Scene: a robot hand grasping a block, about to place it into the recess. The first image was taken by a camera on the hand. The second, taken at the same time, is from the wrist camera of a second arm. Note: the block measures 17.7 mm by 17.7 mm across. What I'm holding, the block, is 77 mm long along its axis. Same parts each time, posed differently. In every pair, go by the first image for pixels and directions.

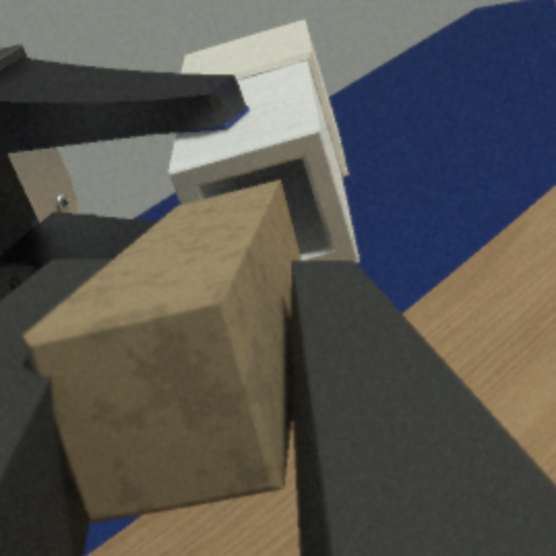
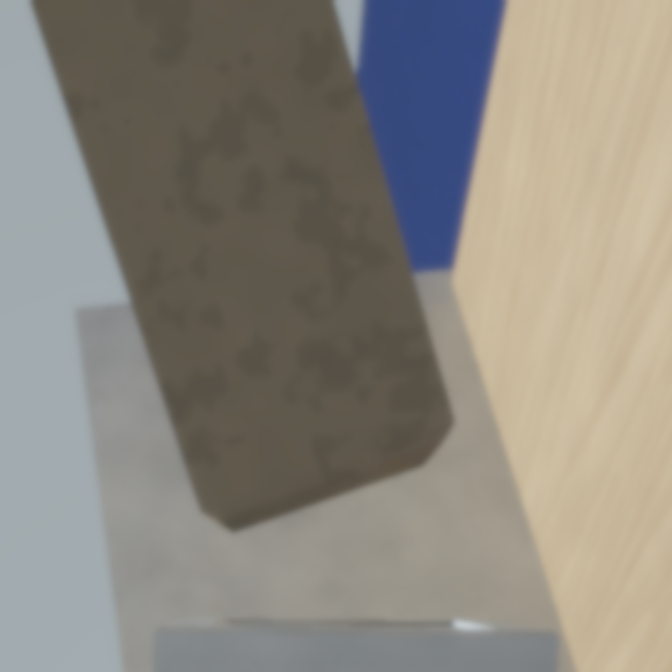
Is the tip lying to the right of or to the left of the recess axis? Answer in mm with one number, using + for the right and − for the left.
-4.1
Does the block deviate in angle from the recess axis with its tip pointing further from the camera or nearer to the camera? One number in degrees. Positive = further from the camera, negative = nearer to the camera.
19
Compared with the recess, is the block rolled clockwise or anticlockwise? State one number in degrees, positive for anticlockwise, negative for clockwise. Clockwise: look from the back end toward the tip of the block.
-2
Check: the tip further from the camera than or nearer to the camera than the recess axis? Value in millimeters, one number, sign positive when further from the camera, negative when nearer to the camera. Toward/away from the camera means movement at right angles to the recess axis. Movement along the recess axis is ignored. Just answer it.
-0.5
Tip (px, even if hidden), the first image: (242, 243)
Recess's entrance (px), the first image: (266, 219)
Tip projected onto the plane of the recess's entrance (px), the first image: (243, 216)
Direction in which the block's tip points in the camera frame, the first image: [0.08, -0.15, 0.98]

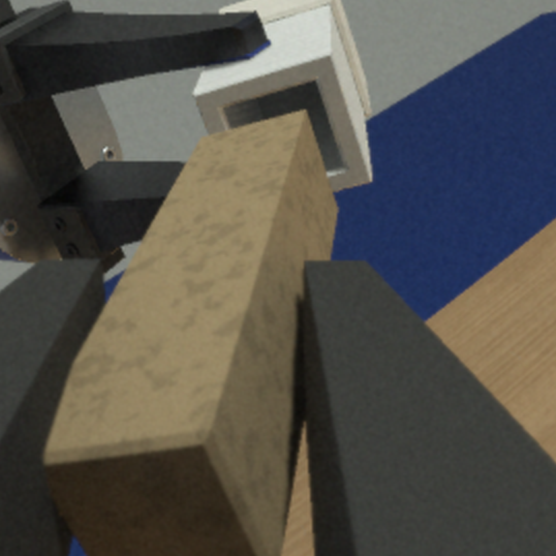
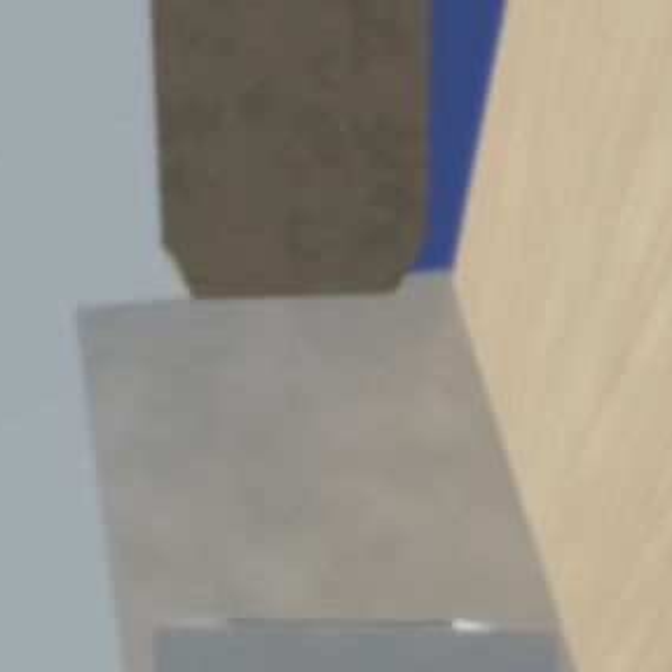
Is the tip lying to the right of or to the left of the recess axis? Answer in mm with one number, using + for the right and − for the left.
-1.6
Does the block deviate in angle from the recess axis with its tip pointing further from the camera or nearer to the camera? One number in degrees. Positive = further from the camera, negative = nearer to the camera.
0
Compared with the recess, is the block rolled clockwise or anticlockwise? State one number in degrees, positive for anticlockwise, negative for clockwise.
0
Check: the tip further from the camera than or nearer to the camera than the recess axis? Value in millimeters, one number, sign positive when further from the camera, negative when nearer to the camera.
-4.2
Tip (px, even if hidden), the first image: (270, 171)
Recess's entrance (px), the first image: (284, 138)
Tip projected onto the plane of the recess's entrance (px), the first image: (278, 117)
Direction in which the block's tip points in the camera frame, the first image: [0.15, -0.44, 0.89]

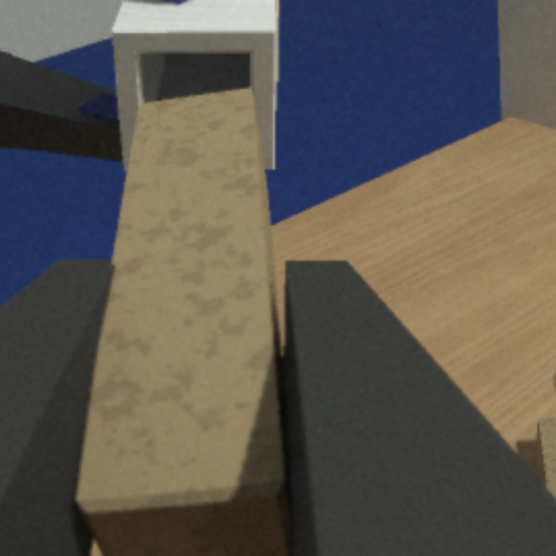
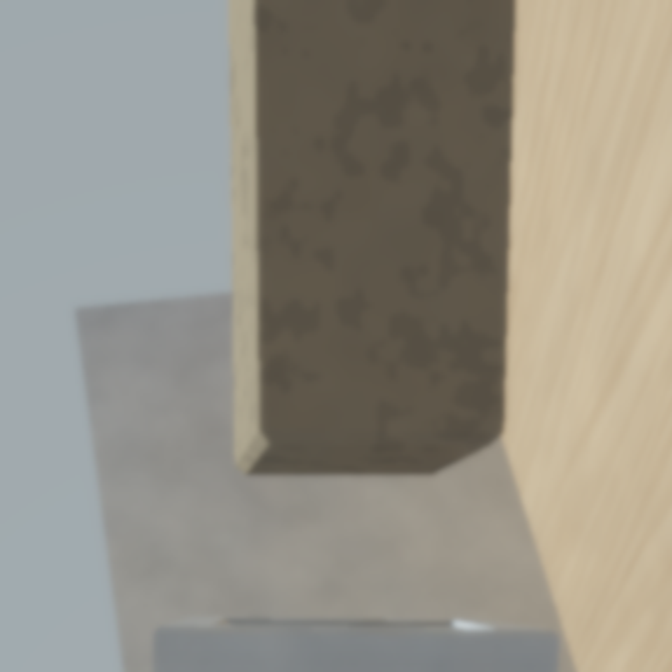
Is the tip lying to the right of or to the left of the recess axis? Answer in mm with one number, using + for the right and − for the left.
2.2
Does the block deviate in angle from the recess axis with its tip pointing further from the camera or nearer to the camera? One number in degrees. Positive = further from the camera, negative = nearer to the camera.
1
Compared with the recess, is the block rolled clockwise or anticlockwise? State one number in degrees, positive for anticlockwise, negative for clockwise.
8
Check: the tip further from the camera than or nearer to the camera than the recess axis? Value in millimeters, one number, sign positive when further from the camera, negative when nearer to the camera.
0.5
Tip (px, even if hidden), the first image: (204, 142)
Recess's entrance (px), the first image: (196, 103)
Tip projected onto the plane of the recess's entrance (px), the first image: (208, 107)
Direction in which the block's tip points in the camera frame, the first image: [-0.04, -0.55, 0.84]

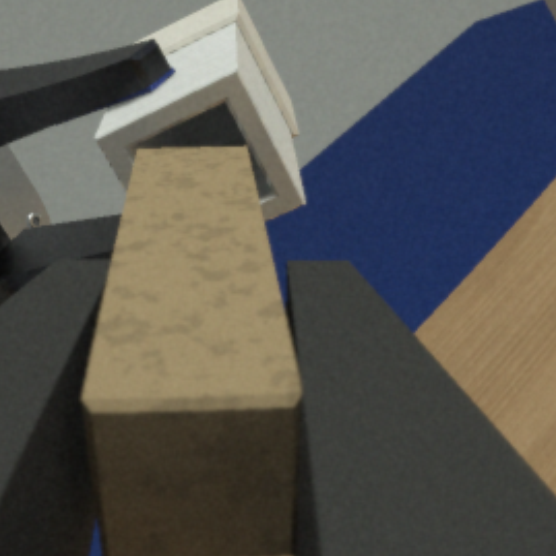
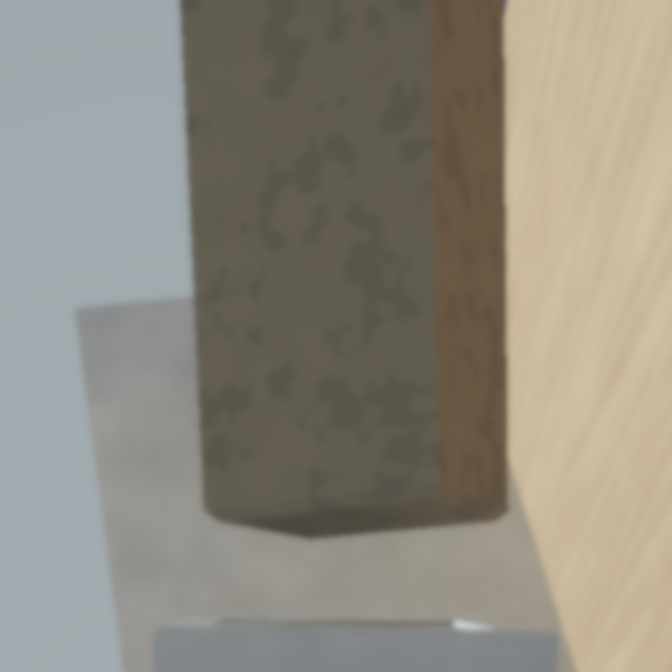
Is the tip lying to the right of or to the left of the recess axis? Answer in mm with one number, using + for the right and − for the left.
-1.0
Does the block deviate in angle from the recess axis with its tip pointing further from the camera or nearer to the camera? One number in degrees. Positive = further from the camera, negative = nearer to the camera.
4
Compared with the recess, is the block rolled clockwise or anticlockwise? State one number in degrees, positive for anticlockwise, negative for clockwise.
-26
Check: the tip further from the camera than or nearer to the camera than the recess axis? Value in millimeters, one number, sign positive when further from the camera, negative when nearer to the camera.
1.8
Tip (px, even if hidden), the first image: (193, 198)
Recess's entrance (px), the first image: (201, 171)
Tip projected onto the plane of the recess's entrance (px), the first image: (194, 181)
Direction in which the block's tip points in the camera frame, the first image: [-0.07, -0.34, 0.94]
